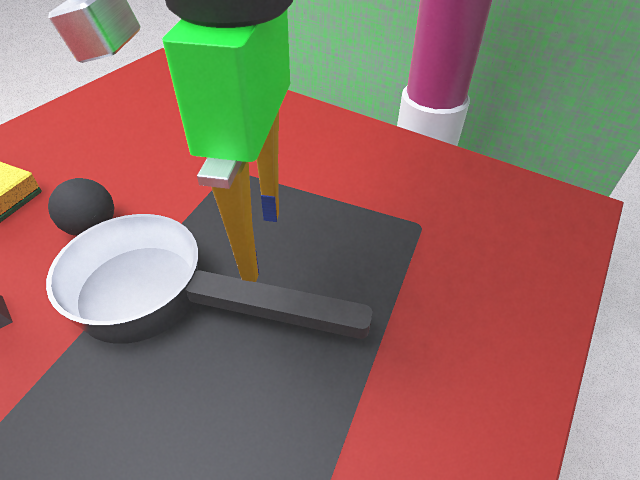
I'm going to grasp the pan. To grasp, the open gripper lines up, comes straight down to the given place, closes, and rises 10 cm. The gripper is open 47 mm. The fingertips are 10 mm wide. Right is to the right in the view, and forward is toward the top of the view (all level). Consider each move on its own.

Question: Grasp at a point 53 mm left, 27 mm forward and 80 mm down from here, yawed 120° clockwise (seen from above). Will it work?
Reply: No.

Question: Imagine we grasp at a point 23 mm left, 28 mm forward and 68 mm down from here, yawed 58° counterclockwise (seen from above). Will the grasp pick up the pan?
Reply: No

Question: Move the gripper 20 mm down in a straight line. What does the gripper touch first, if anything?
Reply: Nothing

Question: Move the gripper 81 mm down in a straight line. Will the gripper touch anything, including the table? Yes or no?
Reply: No
